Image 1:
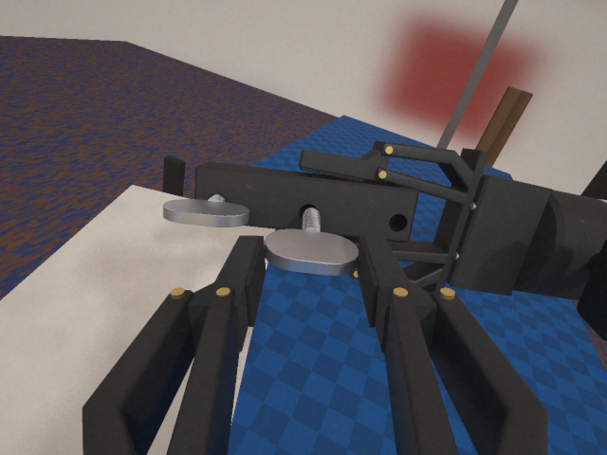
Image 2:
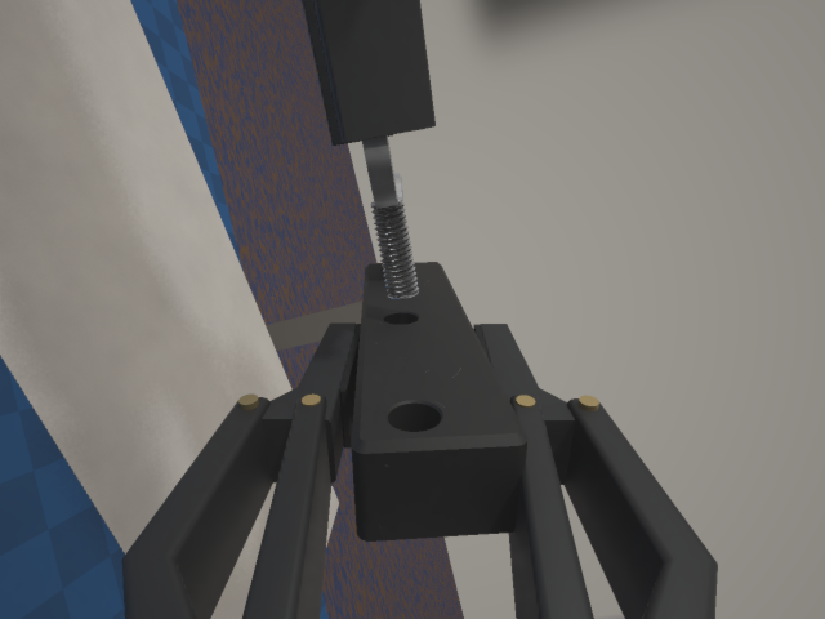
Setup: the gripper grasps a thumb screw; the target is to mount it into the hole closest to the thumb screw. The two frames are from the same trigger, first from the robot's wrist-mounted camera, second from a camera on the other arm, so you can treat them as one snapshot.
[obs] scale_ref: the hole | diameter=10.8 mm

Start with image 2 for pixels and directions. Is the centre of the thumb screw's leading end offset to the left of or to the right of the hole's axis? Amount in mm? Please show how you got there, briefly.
Tip at (403, 294), hole at (400, 317)
Gap along the axis ≈ 7.8 mm
Pushed straight in, it lands at (403, 318)
Its miss has a component of 2.9 px right
Scale that way ≈ 3.22 px/mm
Offset = 2.9 / 3.22 = 0.9 mm
Answer: right, 0.9 mm

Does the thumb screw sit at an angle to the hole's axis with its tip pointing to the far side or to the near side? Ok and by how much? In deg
0 degrees

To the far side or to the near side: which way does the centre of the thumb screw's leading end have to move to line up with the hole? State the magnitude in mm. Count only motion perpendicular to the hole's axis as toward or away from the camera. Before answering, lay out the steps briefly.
Image 2: tip at (403, 294), hole at (400, 317)
Image 1: tip at (311, 215), hole at (308, 213)
Let g be the gap along the axis, d the offset away from image 2's camera, and s the offset to the right in image 2
s ≈ 0.9 mm
In image 2 it looks 6.9 mm out along the axis: 0.93 g + 0.36 d = 6.9
In image 1 it looks 1.4 mm across the axis (right is positive): -0.96 d + 0.27 s = 1.4
Solving: g = 7.9 mm, d = -1.2 mm
Answer: far side, 1.2 mm
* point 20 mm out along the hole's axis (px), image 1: (309, 221)
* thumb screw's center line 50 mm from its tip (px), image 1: (311, 257)
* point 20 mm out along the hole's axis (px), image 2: (399, 254)
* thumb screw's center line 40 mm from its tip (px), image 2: (379, 158)
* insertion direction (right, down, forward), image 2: [0.01, 0.94, 0.34]
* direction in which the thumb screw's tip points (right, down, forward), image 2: [0.16, 0.93, 0.34]
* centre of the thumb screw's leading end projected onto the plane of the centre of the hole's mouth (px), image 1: (310, 212)
